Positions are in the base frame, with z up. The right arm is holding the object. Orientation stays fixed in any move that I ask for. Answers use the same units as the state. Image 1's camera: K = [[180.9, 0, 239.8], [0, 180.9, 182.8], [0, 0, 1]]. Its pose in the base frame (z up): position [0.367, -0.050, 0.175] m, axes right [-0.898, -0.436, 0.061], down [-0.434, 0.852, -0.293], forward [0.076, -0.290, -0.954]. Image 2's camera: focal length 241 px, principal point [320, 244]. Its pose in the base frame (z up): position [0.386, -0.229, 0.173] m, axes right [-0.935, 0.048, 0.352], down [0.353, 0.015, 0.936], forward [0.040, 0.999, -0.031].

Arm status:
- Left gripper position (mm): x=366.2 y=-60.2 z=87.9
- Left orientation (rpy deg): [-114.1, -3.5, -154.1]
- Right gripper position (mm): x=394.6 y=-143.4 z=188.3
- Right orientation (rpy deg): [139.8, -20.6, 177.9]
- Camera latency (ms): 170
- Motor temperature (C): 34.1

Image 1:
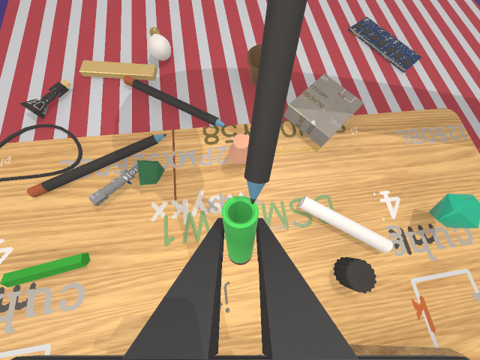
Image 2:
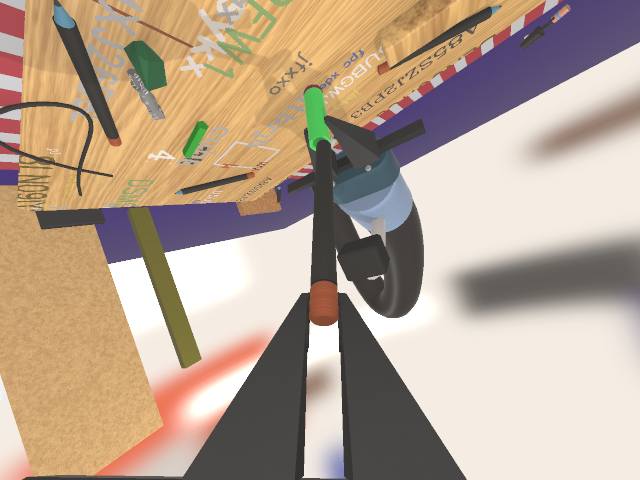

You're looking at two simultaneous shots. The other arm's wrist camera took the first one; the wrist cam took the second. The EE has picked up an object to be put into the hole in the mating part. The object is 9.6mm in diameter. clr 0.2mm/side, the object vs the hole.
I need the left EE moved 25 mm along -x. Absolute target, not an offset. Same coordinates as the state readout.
x=341.2 y=-60.2 z=87.9

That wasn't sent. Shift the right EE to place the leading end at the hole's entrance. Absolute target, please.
x=397.8 y=-138.5 z=188.9
